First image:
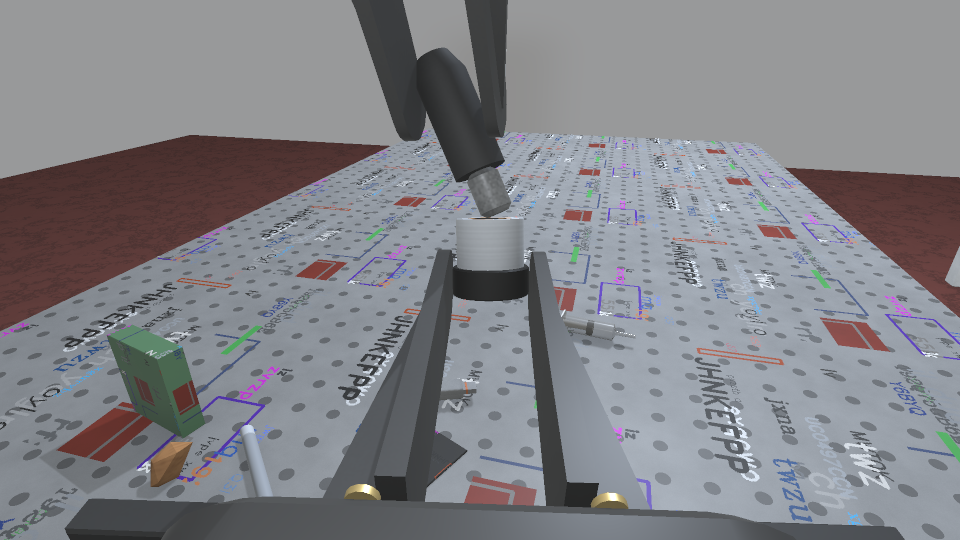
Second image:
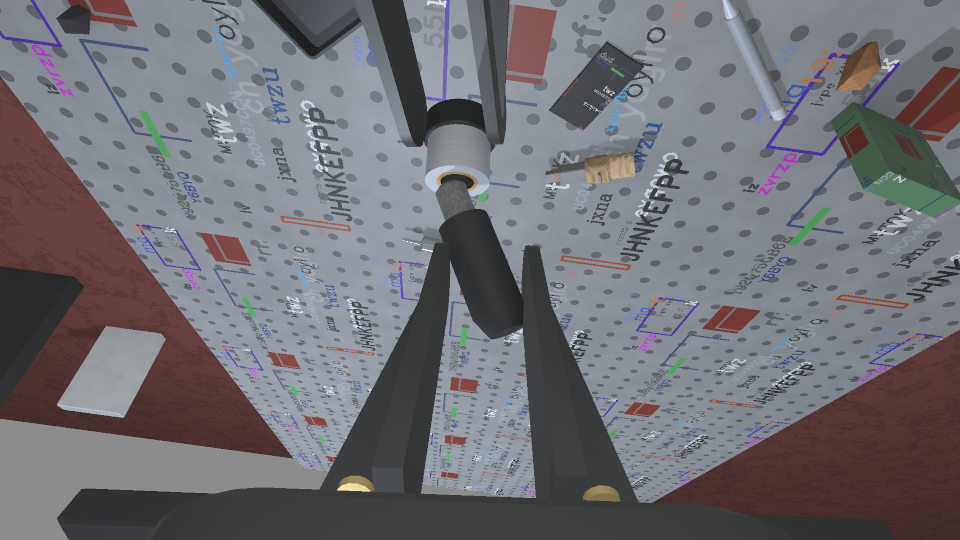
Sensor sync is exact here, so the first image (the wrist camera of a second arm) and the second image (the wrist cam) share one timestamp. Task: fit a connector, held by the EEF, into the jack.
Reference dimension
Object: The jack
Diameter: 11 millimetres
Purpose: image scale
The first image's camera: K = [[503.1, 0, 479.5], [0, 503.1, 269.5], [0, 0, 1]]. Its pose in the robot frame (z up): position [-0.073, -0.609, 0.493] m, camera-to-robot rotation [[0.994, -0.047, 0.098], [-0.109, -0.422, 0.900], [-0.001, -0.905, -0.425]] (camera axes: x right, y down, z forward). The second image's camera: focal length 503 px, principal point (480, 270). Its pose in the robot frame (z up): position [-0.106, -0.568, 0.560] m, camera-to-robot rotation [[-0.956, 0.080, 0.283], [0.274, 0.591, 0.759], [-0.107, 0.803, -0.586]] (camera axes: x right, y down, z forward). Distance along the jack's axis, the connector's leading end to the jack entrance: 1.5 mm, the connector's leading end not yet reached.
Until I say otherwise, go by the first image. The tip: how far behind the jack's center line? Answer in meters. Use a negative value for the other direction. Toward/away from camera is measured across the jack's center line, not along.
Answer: -0.0006
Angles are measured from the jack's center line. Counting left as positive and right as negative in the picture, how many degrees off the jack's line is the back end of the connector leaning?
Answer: 22°
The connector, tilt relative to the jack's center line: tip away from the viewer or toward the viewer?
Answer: Toward
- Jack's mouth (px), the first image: (489, 218)
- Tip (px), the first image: (497, 213)
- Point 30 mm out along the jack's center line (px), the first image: (488, 119)
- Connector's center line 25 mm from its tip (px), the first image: (466, 138)
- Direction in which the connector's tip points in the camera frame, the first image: [0.39, 0.92, 0.04]
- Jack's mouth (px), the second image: (457, 182)
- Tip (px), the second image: (448, 186)
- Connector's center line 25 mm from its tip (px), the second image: (475, 253)
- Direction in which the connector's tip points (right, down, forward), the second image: [-0.35, -0.89, 0.30]
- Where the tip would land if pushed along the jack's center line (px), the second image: (449, 181)
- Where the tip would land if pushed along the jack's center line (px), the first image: (498, 218)
